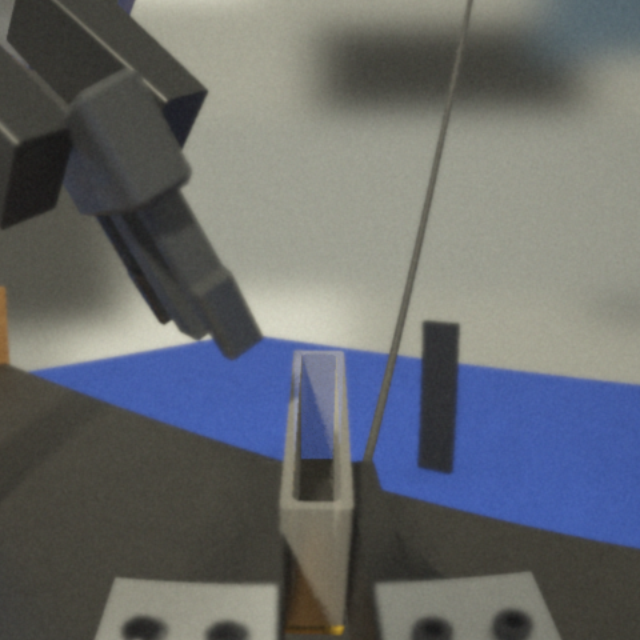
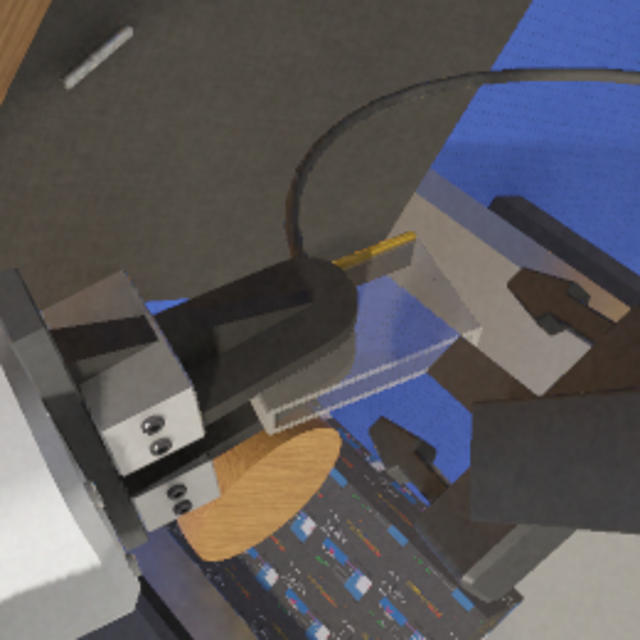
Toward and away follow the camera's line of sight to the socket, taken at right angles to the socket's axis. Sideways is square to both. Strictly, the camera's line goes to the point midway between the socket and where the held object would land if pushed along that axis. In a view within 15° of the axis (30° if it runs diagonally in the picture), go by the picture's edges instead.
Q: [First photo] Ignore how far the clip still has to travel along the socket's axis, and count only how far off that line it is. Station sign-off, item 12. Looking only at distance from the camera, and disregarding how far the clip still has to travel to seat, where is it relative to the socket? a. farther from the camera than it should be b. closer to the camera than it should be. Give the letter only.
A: a
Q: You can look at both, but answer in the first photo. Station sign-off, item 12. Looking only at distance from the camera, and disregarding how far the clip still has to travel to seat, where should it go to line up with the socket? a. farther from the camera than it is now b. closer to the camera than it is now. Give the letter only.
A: b
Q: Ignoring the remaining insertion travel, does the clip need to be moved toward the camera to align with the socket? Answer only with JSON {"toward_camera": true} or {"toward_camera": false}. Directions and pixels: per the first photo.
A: {"toward_camera": true}
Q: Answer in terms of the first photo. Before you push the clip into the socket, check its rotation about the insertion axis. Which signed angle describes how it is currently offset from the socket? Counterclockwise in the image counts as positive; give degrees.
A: +34.2°
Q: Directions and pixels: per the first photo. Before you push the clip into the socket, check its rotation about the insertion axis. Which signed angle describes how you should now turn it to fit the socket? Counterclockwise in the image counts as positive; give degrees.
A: -34.2°
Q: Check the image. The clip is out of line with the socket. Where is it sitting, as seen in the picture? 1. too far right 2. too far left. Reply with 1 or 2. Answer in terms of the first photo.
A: 2
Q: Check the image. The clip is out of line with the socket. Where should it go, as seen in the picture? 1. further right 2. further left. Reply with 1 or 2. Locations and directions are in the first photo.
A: 1
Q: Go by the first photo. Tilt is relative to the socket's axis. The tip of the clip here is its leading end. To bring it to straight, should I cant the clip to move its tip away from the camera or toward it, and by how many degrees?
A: Tip away from the camera, 2.1°
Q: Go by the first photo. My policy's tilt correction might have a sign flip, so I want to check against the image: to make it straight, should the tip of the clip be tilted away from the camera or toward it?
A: The tip should be tilted away from the camera.
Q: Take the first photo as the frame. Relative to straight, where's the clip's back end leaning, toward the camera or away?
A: It's leaning away from the camera.
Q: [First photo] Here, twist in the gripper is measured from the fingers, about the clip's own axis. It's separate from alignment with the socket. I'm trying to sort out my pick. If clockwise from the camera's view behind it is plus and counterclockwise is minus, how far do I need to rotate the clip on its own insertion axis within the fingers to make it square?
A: -24.8°
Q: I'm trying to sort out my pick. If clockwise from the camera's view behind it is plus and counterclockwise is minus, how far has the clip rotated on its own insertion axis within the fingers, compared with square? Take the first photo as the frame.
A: 24.8°
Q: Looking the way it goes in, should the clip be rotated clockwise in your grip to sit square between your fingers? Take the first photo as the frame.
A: No
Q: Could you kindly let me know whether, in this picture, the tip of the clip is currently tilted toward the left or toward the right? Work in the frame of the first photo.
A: The tip is tilted toward the right.
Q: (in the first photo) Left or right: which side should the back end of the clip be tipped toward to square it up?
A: Right
